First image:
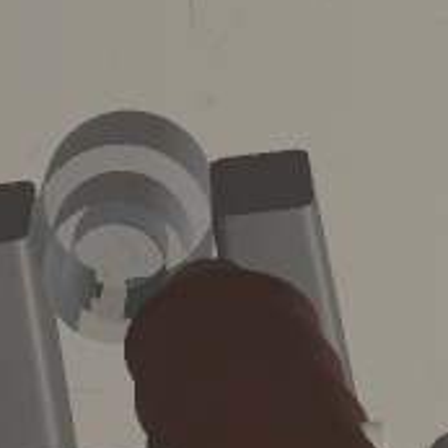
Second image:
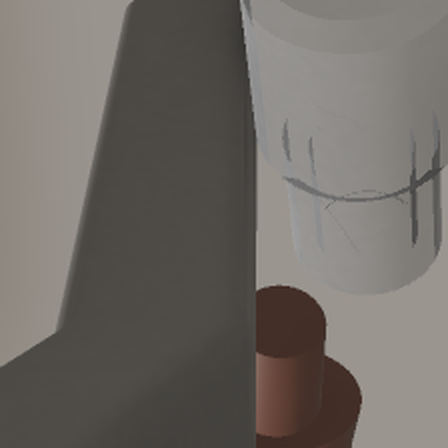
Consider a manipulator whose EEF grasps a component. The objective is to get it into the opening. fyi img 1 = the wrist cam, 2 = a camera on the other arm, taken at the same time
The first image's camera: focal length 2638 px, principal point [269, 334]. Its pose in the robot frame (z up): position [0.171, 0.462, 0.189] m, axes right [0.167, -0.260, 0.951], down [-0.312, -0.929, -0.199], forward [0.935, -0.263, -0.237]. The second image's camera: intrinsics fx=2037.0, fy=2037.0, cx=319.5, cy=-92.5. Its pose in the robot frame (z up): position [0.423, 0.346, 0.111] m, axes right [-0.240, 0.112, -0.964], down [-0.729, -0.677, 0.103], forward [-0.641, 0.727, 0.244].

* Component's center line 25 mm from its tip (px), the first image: [252, 429]
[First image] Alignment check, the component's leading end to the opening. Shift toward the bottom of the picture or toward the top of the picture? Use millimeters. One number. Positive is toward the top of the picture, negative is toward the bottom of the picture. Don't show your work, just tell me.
0.1
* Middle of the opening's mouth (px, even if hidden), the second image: [367, 234]
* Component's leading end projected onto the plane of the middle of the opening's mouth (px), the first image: [210, 274]
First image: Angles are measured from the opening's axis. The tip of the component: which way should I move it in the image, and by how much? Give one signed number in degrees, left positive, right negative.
-6°
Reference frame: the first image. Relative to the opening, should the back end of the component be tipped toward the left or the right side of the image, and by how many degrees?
Toward the left side, 6 degrees
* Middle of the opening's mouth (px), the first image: [115, 273]
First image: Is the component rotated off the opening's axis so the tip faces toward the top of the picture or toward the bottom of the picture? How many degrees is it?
0°
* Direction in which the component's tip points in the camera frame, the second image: [0.04, -0.75, -0.66]
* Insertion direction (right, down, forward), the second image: [-0.06, -0.74, -0.68]
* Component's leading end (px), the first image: [209, 304]
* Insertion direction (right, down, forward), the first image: [-0.01, -0.27, 0.96]
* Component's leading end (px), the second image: [280, 321]
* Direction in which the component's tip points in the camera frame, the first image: [-0.11, -0.27, 0.96]
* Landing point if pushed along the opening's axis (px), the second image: [271, 249]
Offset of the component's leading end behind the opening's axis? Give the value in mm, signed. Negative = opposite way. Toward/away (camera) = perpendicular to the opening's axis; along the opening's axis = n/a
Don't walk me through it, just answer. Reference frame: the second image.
-0.5
